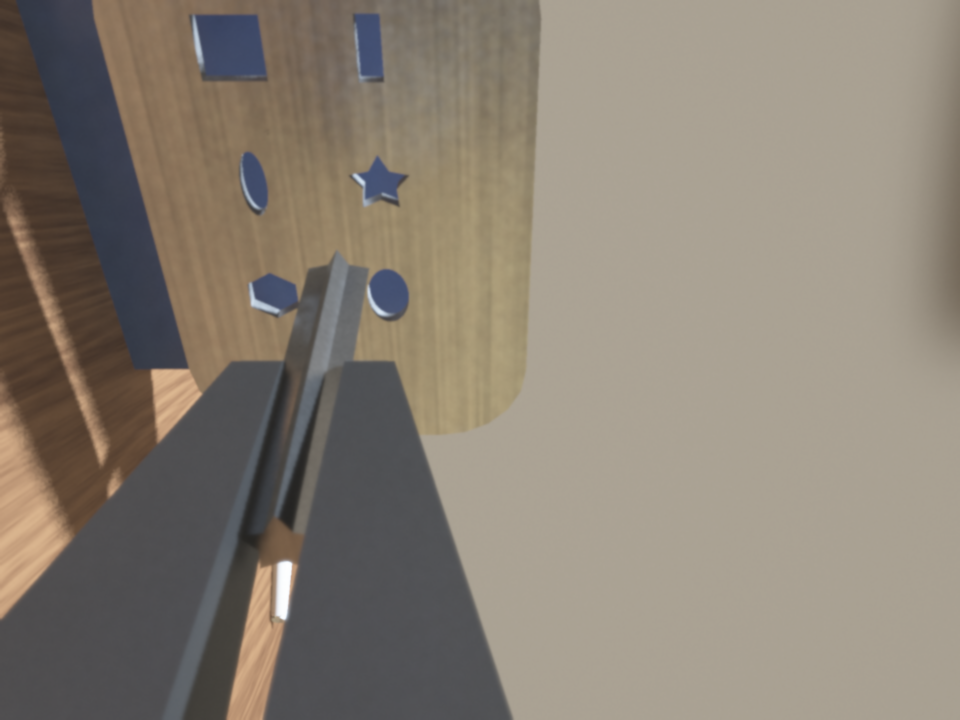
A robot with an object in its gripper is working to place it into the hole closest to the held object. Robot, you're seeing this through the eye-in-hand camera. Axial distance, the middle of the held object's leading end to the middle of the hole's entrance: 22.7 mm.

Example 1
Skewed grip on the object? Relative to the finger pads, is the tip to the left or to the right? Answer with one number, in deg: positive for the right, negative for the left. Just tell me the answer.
0
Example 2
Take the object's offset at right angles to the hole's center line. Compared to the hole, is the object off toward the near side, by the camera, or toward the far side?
Toward the far side, 2 mm.
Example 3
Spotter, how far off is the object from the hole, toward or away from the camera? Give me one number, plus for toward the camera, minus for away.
-2 mm
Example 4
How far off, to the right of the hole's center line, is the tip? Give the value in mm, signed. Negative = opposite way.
-3
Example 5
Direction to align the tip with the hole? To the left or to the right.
right
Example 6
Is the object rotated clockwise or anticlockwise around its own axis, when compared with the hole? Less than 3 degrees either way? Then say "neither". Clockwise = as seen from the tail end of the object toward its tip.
neither
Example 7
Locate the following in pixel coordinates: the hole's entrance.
(379, 184)
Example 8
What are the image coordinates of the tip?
(339, 276)
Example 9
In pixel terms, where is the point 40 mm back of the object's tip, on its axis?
(289, 507)
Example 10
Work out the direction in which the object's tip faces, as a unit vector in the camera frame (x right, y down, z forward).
[0.00, -0.63, 0.77]
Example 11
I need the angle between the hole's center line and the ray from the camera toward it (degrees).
29 degrees
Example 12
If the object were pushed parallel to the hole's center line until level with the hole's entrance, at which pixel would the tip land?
(358, 192)
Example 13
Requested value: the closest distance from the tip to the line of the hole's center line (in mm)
4 mm
